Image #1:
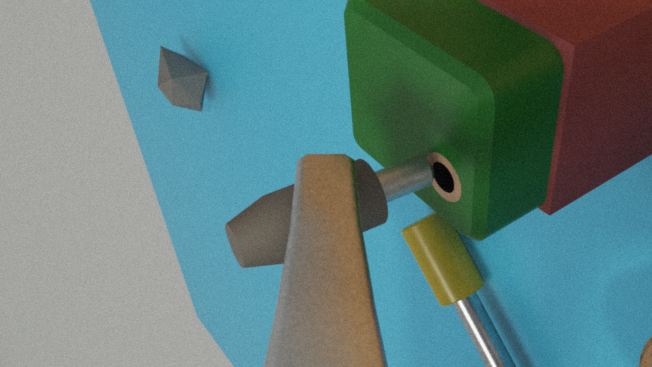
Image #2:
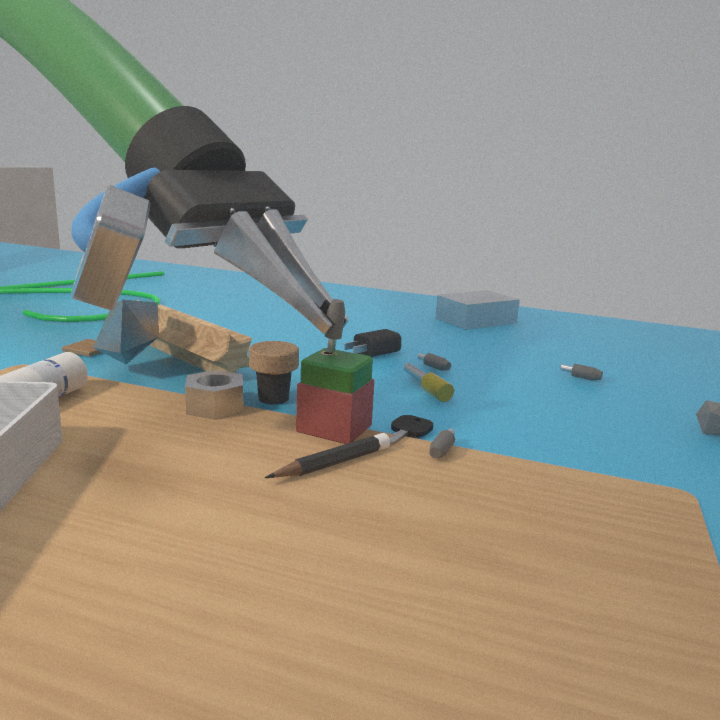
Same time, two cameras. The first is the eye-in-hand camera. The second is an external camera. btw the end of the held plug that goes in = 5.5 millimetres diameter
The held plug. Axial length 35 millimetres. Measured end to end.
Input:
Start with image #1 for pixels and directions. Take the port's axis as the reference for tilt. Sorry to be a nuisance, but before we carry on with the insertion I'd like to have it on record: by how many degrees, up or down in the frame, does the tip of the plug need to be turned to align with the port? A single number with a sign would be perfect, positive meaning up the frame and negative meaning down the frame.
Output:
+5.6°
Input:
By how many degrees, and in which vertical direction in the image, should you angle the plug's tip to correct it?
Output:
5.6° up
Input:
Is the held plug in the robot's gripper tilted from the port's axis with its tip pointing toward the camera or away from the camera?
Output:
toward
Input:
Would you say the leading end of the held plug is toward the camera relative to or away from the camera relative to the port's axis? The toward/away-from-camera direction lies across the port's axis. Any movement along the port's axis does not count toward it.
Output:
away
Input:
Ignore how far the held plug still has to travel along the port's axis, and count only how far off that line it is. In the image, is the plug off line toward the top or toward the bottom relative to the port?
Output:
Toward the top
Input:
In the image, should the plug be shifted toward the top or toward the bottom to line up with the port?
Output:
Toward the bottom
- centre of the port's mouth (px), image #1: (443,177)
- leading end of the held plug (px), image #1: (428,168)
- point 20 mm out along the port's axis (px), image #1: (344,230)
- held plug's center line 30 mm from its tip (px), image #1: (264,233)
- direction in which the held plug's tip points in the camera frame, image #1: [0.89, -0.35, 0.29]
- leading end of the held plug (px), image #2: (330,352)
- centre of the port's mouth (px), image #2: (328,352)
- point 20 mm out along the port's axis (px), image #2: (329,323)
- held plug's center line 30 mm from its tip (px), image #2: (337,308)
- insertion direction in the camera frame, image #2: [-0.05, 0.95, 0.31]
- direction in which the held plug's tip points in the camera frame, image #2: [-0.15, 0.92, 0.36]
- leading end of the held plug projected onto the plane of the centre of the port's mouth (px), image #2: (330,354)
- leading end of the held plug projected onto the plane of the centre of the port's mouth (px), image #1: (434,165)
